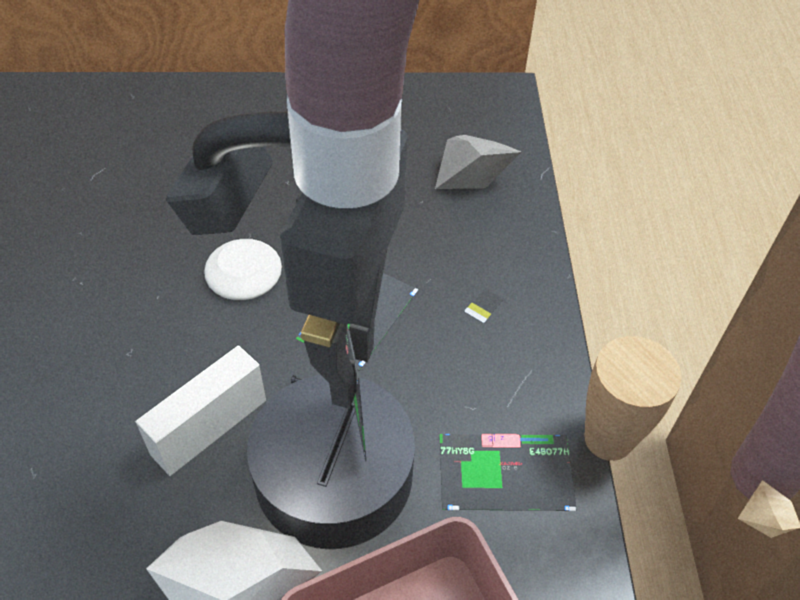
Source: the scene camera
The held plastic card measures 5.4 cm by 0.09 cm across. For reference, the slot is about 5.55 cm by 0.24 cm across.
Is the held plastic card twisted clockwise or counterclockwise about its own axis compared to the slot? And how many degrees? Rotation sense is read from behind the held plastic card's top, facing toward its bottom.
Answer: Counterclockwise, 28°
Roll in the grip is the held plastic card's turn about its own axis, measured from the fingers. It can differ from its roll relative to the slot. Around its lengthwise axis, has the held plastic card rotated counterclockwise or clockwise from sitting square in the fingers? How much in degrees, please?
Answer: Counterclockwise, 28°
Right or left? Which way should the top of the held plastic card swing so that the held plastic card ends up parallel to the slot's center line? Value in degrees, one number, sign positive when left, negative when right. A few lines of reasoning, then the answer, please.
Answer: Bottom at [358, 423]
50 mm back along its center line: [353, 376]
If it were straight, that would be at [356, 379]
The difference has a component of 2.8 px left
At about 1.76 px/mm, that's 2.8 / 1.76 = 1.6 mm
Its top leans asin(1.6 / 50) = 2° that way, so its bottom points right
Final answer: -2
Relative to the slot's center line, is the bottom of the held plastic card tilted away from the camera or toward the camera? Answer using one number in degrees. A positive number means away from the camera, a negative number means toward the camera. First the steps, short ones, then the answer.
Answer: Bottom at [358, 423]
50 mm back along its center line: [353, 376]
If it were straight, that would be at [356, 379]
The difference has a component of 3.5 px away from the camera
At about 1.48 px/mm, that's 3.5 / 1.48 = 2.4 mm
Its top leans asin(2.4 / 50) = 3° that way, so its bottom points toward the camera
Final answer: -3
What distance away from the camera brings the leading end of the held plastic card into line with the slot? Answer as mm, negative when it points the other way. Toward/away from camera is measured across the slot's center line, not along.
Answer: -7.4
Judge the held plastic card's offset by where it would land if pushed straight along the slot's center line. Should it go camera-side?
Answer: Yes.
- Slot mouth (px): [337, 442]
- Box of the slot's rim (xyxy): [320, 404, 354, 482]
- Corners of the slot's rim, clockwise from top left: [350, 404], [354, 405], [324, 482], [320, 481]
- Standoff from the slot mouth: 8.0 mm
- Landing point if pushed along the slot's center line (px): [358, 430]
